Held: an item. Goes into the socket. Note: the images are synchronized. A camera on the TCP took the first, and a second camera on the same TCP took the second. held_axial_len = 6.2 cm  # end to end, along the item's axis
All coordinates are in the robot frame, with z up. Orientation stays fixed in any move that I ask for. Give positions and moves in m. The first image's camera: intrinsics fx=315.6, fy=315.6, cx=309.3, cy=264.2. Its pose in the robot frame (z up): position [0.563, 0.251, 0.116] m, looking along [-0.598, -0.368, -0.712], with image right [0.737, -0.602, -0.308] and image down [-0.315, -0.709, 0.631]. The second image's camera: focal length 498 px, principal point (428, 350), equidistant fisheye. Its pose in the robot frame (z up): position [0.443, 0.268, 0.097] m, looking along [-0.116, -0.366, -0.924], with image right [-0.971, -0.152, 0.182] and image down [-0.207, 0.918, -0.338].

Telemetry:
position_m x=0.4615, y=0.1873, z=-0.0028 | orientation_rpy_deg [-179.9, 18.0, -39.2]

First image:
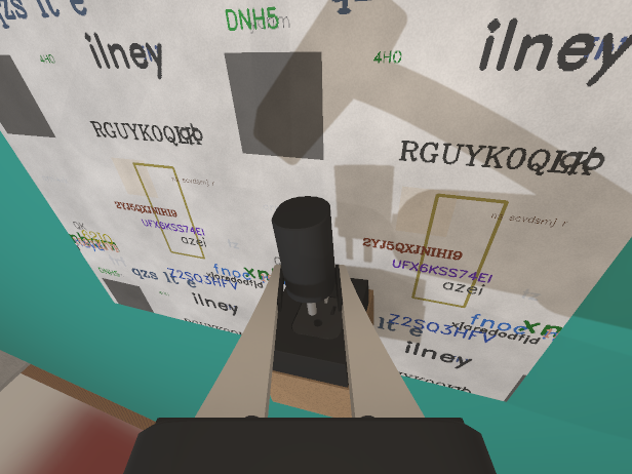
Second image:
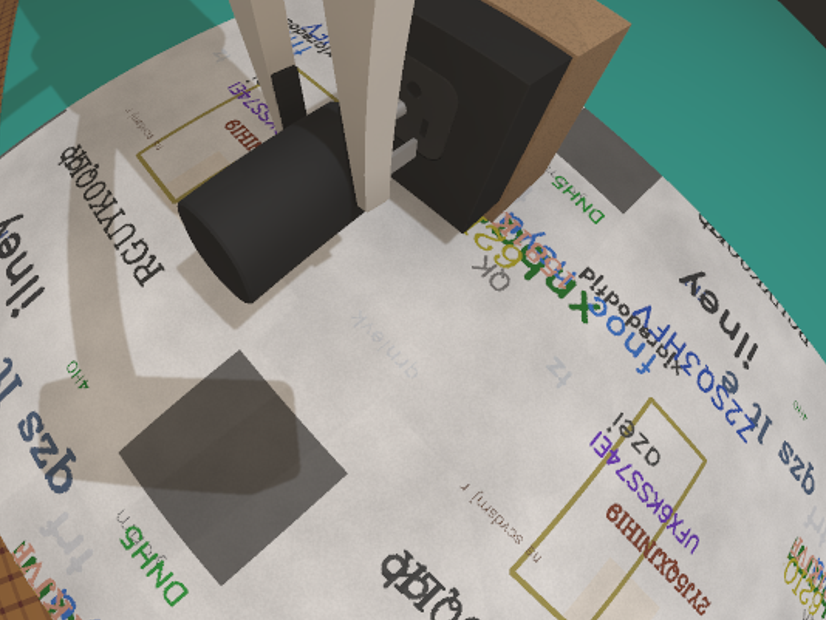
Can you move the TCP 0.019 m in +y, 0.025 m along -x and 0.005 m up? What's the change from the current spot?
x=-0.0250, y=0.0190, z=0.0050
